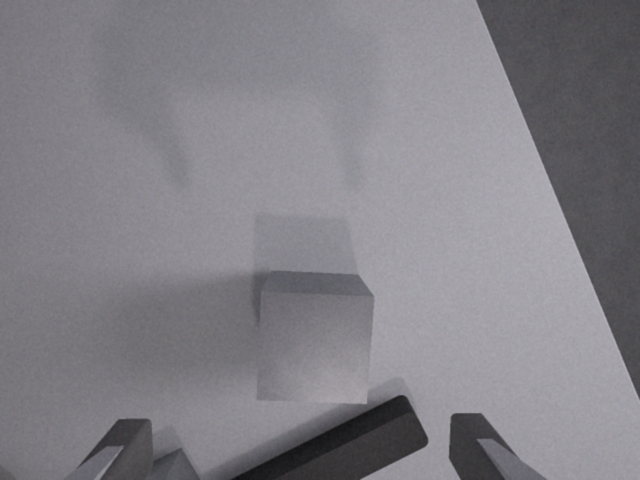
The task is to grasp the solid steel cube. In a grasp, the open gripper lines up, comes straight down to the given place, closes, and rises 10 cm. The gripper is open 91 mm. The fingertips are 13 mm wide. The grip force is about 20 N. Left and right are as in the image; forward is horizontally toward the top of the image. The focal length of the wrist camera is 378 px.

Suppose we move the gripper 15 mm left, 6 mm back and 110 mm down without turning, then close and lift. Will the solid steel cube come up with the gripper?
No.

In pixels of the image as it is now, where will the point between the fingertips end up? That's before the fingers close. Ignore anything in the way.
(279, 333)

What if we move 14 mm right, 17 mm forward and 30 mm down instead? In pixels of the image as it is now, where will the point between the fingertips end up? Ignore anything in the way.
(339, 346)

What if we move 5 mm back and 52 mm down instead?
(303, 376)
